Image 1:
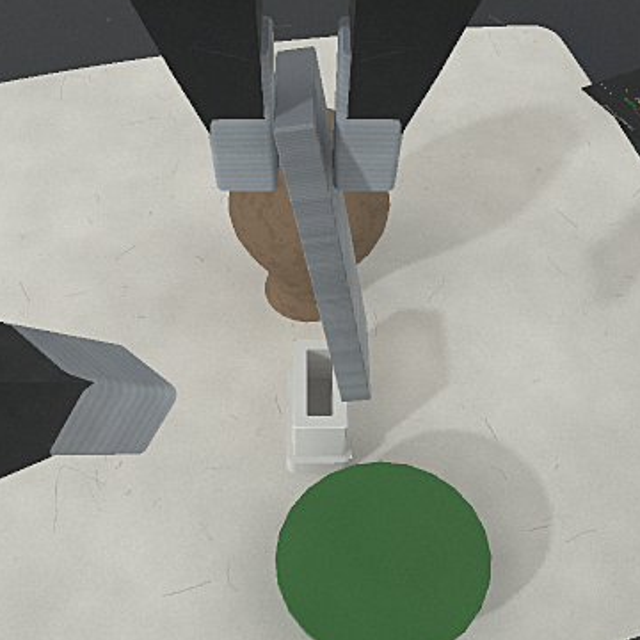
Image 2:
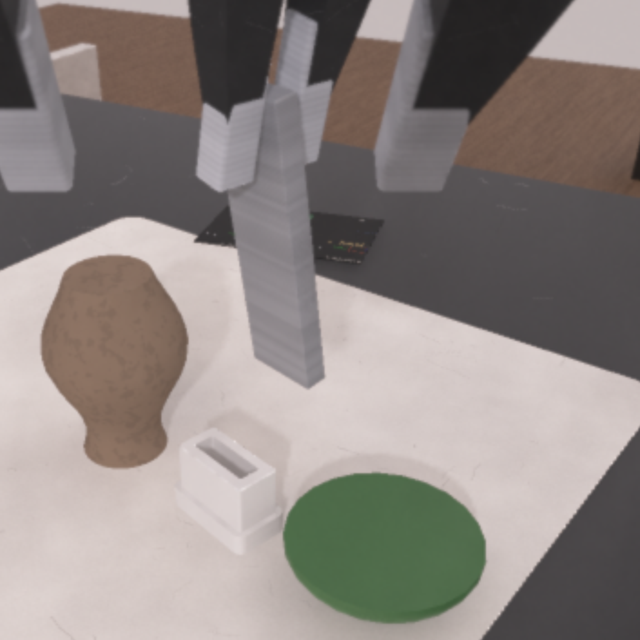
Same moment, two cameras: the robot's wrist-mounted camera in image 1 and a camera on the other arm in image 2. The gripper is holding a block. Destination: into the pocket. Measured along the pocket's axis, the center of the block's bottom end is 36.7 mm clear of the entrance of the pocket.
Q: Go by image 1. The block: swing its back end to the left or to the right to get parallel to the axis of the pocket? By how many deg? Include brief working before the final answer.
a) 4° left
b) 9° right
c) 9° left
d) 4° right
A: Tip at (354, 361)
50 mm back along its center line: (320, 203)
If it were straight, that would be at (368, 199)
The difference has a component of 47.1 px to the left
At about 5.74 px/mm, that's 47.1 / 5.74 = 8.2 mm
Its back end leans asin(8.2 / 50) = 9° that way, so its tip points to the right
Final answer: b
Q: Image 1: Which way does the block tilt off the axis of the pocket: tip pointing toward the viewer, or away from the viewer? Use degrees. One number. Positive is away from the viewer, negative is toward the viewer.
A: +1
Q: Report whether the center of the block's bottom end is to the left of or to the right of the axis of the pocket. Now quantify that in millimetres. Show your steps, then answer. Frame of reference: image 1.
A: Tip at (354, 361), pocket at (319, 381)
Gap along the axis ≈ 36.7 mm
Pushed straight in, it lands at (347, 442)
Its miss has a component of 31.6 px to the right
Scale that way ≈ 3.77 px/mm
Offset = 31.6 / 3.77 = 8.4 mm
Final answer: Right, 8.4 mm
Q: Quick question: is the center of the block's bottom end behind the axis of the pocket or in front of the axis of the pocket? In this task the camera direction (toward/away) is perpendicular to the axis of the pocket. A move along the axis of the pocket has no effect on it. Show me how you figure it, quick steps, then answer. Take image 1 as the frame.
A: Image 1: tip at (354, 361), pocket at (319, 381)
Image 2: tip at (289, 368), pocket at (226, 456)
Let g be the gap along the axis, d the offset away from image 1's camera, and s the offset to the right in image 1
s ≈ 8.4 mm
In image 1 it looks 4.6 mm out along the axis: 0.55 g + 0.84 d - 0.03 s = 4.6
In image 2 it looks 22.6 mm out along the axis: 0.79 g + 0.51 d + 0.35 s = 22.6
Solving: g = 36.6 mm, d = -18.2 mm
Final answer: In front
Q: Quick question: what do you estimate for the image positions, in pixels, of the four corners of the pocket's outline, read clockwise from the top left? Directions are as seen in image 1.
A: (306, 349), (331, 349), (333, 415), (306, 415)
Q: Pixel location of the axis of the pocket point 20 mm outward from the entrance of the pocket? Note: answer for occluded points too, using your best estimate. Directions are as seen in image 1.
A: (320, 338)
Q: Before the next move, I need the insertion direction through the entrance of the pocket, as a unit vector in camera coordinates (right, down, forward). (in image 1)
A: [0.00, 0.56, 0.83]
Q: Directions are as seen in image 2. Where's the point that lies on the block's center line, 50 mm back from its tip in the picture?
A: (266, 198)
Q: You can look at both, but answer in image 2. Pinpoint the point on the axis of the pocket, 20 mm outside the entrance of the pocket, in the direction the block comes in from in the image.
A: (224, 401)
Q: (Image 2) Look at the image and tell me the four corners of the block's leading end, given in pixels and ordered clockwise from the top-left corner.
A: (256, 358), (271, 348), (323, 378), (308, 389)
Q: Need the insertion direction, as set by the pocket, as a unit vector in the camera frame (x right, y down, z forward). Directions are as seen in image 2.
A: [0.03, 0.83, 0.55]
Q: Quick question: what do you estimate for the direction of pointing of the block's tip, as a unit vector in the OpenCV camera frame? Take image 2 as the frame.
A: [0.15, 0.76, 0.63]
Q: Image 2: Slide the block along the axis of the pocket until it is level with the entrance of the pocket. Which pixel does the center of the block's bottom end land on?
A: (287, 476)
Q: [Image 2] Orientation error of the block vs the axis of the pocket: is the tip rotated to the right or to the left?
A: Right
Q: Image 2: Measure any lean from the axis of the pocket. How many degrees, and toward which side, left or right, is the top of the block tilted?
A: 7 degrees, left
